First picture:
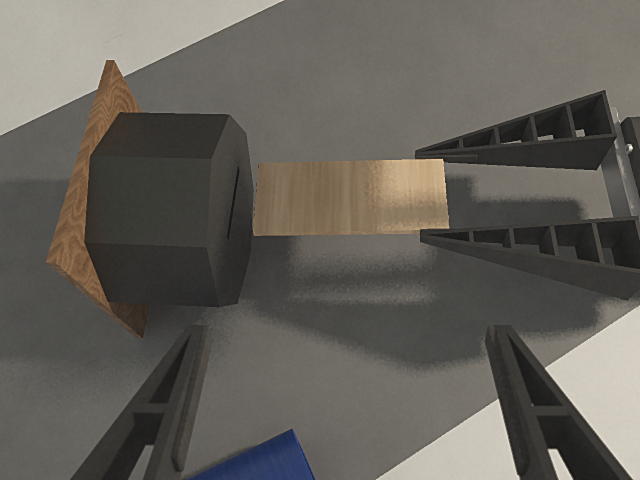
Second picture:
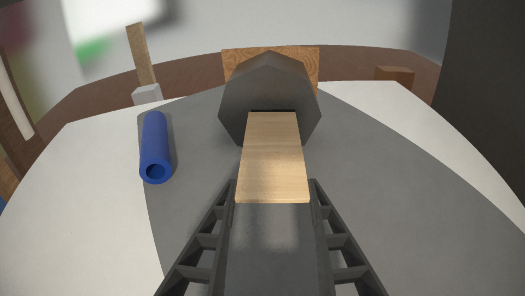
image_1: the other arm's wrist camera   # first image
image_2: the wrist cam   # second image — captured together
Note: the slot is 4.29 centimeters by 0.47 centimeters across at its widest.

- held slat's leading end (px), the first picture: (256, 198)
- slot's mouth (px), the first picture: (233, 202)
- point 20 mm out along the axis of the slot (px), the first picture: (270, 203)
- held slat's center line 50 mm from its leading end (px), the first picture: (353, 196)
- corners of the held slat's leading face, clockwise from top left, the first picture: (258, 162), (259, 166), (253, 235), (252, 232)
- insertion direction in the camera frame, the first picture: [-1.00, -0.04, 0.09]
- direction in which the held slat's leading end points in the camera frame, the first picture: [-1.00, 0.01, 0.07]
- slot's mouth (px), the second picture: (273, 111)
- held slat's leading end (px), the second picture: (271, 113)
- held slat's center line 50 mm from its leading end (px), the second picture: (272, 148)
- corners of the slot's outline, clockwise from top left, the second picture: (250, 109), (295, 109), (295, 113), (251, 113)
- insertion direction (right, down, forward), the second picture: [0.09, -0.63, 0.77]
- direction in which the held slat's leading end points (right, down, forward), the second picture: [0.03, -0.63, 0.78]
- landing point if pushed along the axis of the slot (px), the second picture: (272, 106)
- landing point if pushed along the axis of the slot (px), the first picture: (231, 197)
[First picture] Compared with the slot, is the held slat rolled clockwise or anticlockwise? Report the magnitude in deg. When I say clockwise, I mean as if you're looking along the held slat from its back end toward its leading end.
clockwise, 2°
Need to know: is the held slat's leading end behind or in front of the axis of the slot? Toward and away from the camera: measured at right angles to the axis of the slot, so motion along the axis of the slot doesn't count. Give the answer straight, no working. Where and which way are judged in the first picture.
in front
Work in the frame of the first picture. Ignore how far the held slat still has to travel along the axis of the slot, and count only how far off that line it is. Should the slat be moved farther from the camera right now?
Yes
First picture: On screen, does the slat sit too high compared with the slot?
Yes
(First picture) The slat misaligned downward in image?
No
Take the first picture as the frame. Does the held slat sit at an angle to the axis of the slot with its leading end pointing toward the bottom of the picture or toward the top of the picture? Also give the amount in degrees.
down, 3°
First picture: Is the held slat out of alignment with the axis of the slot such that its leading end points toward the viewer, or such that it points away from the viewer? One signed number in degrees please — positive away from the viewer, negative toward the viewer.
-1
